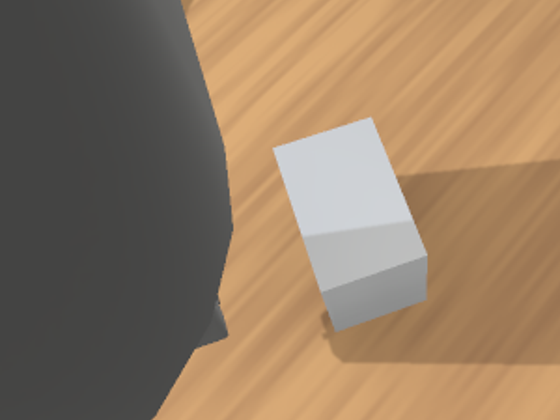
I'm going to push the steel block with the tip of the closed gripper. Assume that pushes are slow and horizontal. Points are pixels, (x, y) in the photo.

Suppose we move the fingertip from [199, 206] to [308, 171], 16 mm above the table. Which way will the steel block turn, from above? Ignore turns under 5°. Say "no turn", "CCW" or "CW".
CW
